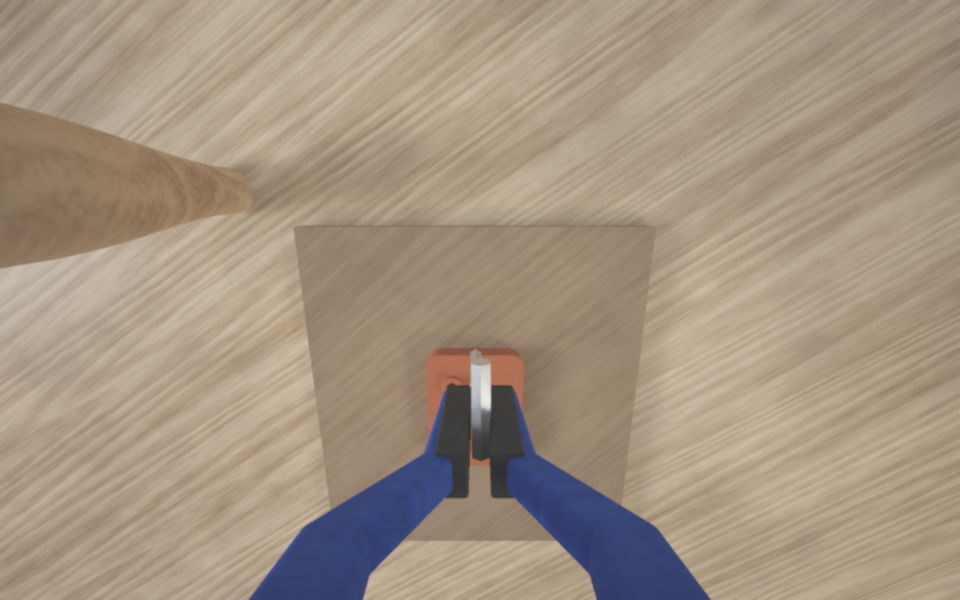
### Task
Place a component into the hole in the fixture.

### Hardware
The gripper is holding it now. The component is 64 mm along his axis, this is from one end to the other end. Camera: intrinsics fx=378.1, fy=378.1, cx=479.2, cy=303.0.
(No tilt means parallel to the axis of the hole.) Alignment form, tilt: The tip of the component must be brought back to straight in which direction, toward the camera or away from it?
The tip must be brought back 3° toward the camera.
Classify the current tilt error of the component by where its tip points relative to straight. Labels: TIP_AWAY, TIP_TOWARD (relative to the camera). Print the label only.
TIP_AWAY
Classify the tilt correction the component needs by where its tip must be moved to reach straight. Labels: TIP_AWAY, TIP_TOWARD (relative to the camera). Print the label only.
TIP_TOWARD
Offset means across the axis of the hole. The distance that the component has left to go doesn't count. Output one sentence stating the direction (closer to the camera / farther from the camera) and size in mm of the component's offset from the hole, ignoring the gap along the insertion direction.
The component is 19.9 mm closer to the camera.
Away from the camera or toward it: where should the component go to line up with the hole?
Away from it
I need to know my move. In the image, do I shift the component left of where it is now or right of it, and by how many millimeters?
Left of it, 8.4 mm
